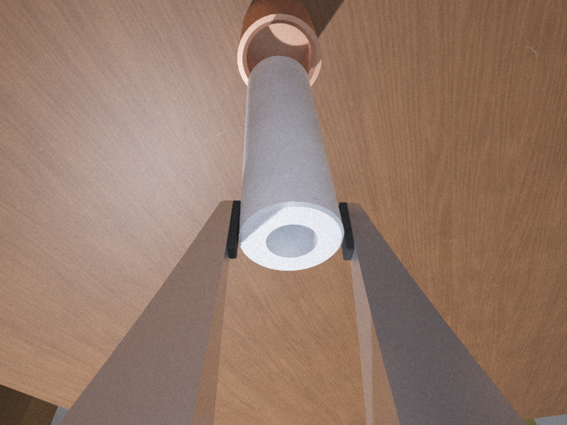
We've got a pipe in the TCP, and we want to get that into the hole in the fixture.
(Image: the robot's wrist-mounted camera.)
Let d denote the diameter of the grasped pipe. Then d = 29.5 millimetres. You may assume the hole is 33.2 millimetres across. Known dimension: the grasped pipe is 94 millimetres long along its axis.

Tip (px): [278, 87]
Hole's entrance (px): [279, 61]
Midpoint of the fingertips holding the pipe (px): [289, 206]
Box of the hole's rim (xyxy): [246, 24, 312, 93]
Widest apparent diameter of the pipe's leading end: 62 px
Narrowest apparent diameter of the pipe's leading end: 59 px
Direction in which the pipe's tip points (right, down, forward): [-0.05, -0.71, 0.70]
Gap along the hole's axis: 17.7 mm
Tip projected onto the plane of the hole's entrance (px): [277, 72]
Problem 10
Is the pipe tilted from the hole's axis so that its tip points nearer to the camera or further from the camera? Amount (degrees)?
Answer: Nearer, 2 degrees
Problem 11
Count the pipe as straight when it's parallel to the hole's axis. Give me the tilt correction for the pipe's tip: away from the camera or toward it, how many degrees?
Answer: Away from the camera, 2°
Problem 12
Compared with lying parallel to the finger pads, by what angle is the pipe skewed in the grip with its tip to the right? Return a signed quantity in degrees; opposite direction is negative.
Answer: -3
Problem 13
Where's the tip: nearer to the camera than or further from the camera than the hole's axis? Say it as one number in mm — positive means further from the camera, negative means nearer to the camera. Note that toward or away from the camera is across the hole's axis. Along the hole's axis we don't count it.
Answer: 5.7
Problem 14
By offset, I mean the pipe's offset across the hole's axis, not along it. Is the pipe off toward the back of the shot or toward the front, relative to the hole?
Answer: Toward the back
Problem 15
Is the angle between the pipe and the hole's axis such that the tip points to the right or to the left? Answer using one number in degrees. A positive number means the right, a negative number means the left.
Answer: 0
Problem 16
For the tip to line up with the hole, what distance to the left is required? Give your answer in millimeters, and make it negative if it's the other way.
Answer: -1.6
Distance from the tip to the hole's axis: 5.9 mm
